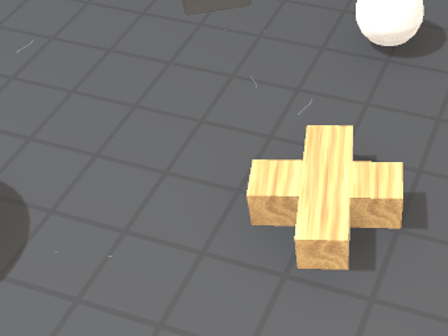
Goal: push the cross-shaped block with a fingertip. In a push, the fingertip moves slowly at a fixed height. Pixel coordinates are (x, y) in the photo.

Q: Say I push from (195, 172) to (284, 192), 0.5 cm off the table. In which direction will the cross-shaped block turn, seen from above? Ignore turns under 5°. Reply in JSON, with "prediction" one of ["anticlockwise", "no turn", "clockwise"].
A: {"prediction": "no turn"}
